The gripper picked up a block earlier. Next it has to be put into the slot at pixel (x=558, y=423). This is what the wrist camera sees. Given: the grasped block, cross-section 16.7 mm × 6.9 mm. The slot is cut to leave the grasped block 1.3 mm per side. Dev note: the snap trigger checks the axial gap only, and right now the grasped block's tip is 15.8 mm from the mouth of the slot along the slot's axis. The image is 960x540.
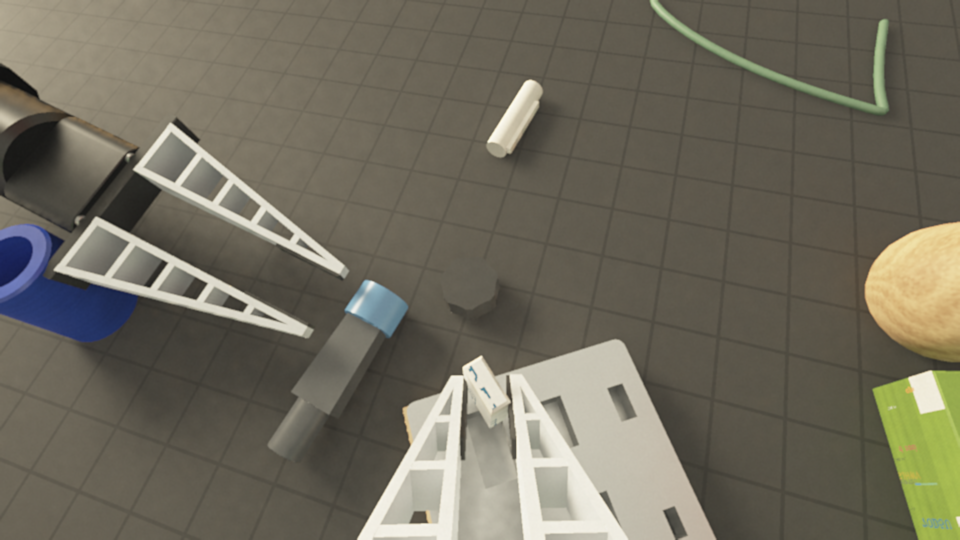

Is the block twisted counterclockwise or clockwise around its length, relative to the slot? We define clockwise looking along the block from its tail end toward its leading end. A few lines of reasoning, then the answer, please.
Across its leading end, its midline runs from [479, 406] to [491, 398]
Matched to the slot, that would run from [478, 404] to [492, 400]
So it's rolled about 14° counterclockwise
So: counterclockwise
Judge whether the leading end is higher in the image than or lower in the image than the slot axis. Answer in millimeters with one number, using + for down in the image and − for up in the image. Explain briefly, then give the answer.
Leading end at [485, 402], slot at [558, 423]
Gap along the axis ≈ 15.8 mm
Pushed straight in, it lands at [485, 411]
Its miss has a component of 12.4 px up in the image
Scale that way ≈ 2.69 px/mm
Offset = 12.4 / 2.69 = 4.6 mm
So: -4.6
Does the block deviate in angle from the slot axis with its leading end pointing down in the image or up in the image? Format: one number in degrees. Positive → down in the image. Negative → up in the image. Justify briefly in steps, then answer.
Leading end at [485, 402]
20 mm back along its center line: [486, 389]
If it were straight, that would be at [485, 389]
The difference has a component of 0.1 px up in the image
At about 3.16 px/mm, that's 0.1 / 3.16 = 0.0 mm
Its tail end leans asin(0.0 / 20) = 0° that way
So: 0
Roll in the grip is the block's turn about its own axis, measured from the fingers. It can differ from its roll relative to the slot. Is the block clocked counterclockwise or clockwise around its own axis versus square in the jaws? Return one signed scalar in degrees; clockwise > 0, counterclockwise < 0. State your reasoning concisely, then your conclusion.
Across its leading end, its midline runs from [479, 406] to [491, 398]
Square in the fingers, that would run from [478, 402] to [493, 402]
So it's rolled about 30° counterclockwise
So: -30
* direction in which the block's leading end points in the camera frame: [0.01, 0.46, 0.89]
